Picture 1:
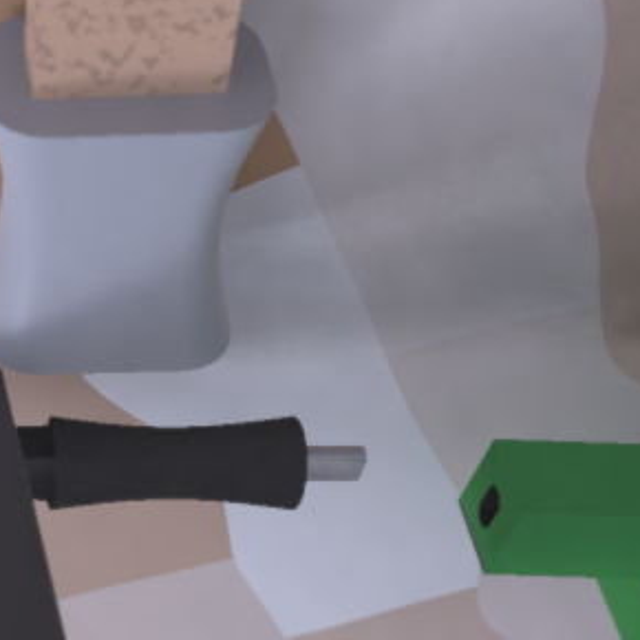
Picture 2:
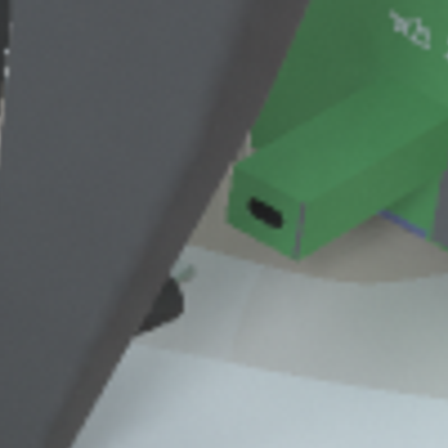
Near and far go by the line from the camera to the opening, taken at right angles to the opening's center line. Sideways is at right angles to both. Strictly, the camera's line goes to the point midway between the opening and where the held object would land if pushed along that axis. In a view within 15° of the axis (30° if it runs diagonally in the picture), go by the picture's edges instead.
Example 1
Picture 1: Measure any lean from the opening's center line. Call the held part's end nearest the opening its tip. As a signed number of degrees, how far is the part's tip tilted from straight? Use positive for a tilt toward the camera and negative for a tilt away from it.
+2°

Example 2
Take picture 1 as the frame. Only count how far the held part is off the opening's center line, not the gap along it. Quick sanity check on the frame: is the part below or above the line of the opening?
Above

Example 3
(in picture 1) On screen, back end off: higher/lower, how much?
Lower, 2°

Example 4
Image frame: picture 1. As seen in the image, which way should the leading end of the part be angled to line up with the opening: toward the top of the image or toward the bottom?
bottom
